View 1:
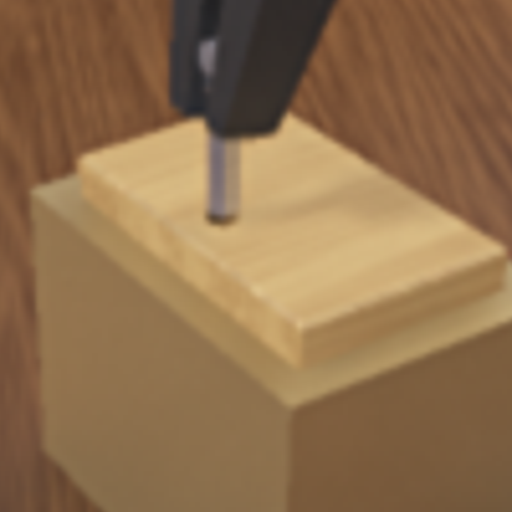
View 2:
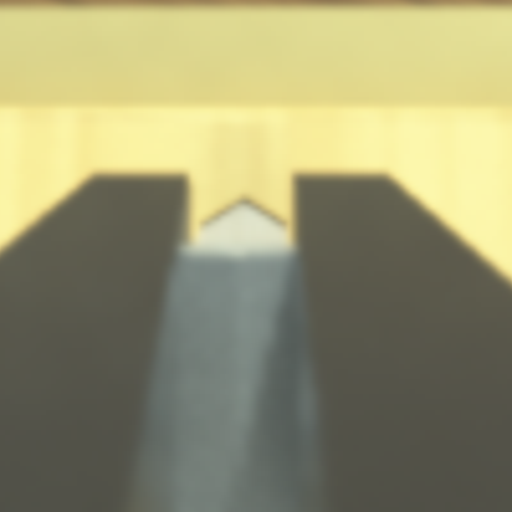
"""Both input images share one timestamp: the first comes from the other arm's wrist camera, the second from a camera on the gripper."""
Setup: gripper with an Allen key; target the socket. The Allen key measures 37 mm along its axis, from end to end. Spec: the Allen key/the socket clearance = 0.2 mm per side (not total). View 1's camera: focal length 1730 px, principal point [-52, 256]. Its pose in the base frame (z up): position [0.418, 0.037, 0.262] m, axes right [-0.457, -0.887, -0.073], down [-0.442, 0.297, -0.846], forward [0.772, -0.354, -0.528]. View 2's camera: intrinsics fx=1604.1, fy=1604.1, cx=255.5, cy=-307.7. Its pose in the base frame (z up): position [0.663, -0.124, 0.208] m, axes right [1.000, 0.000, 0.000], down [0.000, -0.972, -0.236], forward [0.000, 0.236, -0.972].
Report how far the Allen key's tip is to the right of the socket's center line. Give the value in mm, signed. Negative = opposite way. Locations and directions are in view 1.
+0.1
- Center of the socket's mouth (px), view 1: [222, 217]
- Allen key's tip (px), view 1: [222, 209]
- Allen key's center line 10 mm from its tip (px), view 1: [223, 165]
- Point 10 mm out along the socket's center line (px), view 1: [222, 174]
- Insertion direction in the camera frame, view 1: [0.07, 0.85, 0.53]
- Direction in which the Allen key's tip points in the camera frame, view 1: [0.07, 0.85, 0.53]
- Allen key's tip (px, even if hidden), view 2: [243, 253]
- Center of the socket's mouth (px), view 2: [244, 249]
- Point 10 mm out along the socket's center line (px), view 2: [243, 263]
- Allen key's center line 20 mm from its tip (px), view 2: [240, 287]
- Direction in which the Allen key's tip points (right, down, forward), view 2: [0.00, 0.24, 0.97]
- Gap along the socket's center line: 2.0 mm
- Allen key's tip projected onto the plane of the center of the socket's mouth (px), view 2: [243, 250]
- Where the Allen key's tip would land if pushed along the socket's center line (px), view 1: [222, 217]
